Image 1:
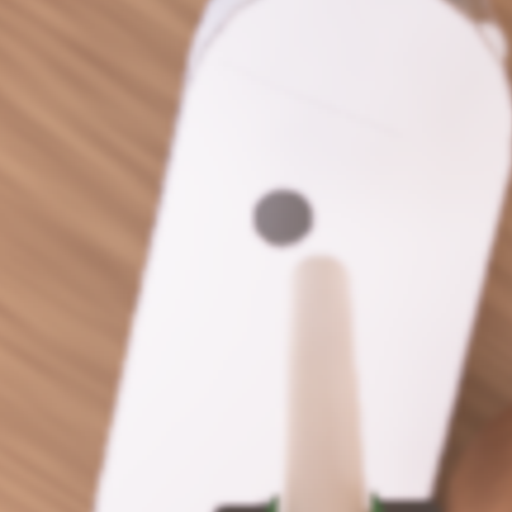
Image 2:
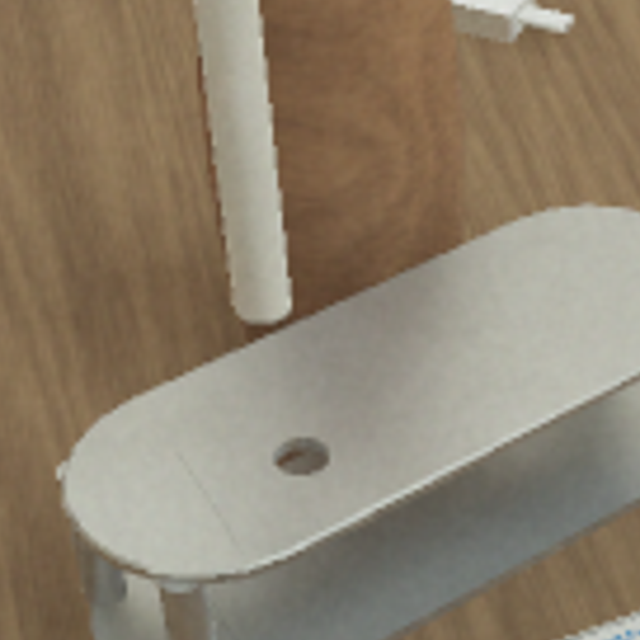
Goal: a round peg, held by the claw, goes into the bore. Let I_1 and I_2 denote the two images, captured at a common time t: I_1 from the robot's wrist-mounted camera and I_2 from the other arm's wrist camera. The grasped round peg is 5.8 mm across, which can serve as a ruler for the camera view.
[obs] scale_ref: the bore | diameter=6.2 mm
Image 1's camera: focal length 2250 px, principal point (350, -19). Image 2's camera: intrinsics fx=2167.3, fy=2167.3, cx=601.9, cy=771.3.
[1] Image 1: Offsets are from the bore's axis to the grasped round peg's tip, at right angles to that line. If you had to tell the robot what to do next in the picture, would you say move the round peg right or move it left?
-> I'd say move it left.
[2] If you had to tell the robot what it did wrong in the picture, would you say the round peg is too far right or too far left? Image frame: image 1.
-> I'd say it's too far right.
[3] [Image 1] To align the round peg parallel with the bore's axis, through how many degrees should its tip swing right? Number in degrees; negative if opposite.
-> 0
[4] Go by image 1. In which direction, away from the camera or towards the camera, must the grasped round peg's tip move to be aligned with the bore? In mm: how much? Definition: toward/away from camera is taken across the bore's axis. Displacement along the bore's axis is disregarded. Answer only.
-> 0 mm
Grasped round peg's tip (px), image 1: (319, 285)
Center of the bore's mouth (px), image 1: (283, 218)
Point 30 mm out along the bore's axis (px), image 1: (280, 332)
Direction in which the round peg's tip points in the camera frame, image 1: [-0.02, -0.20, 0.98]
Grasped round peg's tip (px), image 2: (262, 305)
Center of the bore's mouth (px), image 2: (301, 456)
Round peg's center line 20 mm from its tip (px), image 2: (242, 137)
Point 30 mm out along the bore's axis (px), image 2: (276, 227)
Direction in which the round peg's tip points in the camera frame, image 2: [-0.02, 0.64, 0.77]
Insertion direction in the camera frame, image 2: [-0.02, 0.64, 0.77]
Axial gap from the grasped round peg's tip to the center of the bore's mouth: 19 mm
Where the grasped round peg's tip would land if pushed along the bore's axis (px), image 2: (279, 444)
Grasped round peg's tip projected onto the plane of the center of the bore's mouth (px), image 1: (318, 217)
